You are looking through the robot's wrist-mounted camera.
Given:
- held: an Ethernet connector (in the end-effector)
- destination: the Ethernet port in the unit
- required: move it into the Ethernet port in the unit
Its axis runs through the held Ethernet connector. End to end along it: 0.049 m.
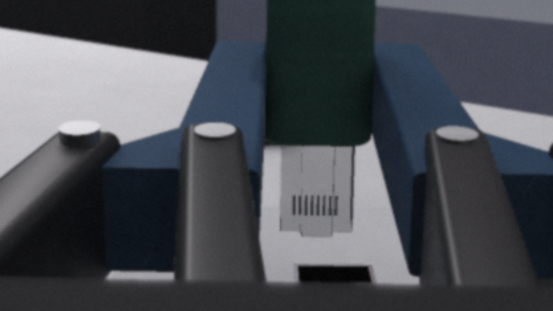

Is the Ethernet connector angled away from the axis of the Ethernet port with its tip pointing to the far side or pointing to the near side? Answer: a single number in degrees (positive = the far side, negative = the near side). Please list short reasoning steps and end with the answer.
If it were straight, the Ethernet connector would be seen about 69° from end-on
It's seen about 69° from end-on
Its rear end leans 69 - 69 = 0°
Answer: 0
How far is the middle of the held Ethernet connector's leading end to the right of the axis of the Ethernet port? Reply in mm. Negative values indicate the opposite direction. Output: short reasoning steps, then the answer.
Tip at (315, 225), Ethernet port at (334, 274)
Gap along the axis ≈ 8.8 mm
Pushed straight in, it lands at (314, 275)
Its miss has a component of 19.9 px left
Scale that way ≈ 6.08 px/mm
Offset = 19.9 / 6.08 = 3.3 mm
Answer: -3.3
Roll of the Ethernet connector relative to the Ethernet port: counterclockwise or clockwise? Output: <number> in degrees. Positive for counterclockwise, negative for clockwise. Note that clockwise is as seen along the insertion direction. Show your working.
Across its tip, its midline runs from (279, 224) to (351, 226)
Matched to the Ethernet port, that would run from (279, 225) to (351, 225)
So it's rolled about 1° clockwise
Answer: -1
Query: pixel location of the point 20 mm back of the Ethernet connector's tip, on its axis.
(318, 106)
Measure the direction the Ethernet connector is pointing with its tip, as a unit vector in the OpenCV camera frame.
[-0.01, 0.98, 0.21]
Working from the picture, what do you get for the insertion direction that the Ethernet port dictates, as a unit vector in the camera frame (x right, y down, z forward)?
[-0.01, 0.98, 0.21]
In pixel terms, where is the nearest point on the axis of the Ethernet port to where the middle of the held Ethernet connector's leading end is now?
(335, 224)
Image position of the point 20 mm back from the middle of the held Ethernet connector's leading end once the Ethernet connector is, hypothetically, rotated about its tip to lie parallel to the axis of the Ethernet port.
(318, 106)
